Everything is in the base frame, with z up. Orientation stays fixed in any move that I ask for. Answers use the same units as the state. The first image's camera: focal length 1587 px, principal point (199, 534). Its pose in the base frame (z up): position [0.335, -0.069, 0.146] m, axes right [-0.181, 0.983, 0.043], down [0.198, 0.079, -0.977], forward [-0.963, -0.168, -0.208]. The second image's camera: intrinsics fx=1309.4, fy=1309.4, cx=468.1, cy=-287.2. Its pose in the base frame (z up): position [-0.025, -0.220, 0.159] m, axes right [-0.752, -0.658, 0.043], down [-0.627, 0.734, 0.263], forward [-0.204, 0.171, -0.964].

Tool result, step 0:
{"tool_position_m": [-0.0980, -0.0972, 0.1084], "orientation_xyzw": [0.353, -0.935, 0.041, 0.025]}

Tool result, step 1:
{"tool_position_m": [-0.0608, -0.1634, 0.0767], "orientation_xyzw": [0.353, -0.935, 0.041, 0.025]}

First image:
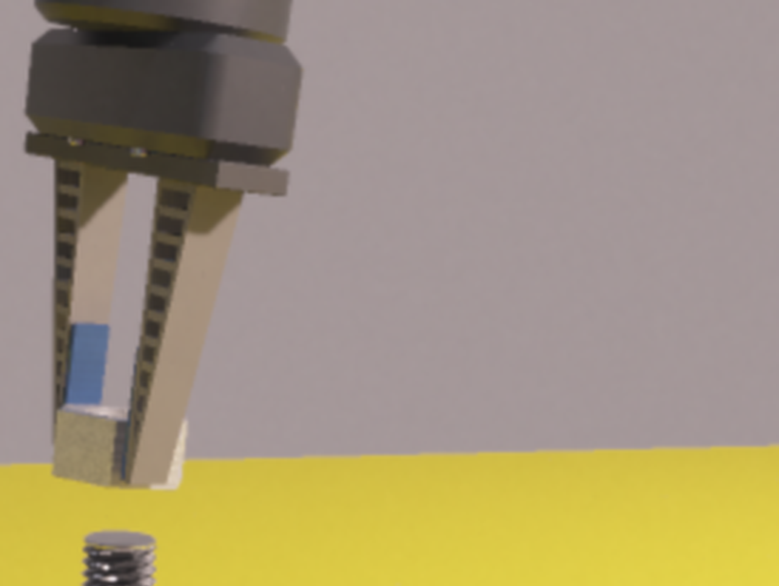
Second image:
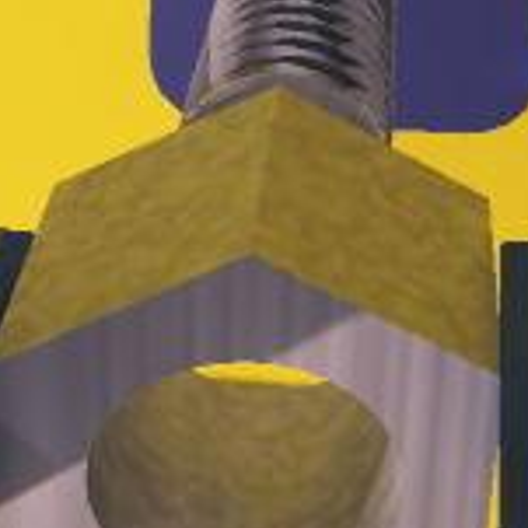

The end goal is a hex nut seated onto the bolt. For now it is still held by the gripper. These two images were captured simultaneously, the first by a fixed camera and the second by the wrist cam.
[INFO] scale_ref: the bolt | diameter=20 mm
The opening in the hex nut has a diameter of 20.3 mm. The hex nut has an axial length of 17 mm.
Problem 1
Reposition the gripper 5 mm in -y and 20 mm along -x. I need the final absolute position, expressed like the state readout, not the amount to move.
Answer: [-0.0808, -0.1684, 0.0767]
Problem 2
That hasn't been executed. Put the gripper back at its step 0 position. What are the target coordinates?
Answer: [-0.0980, -0.0972, 0.1084]
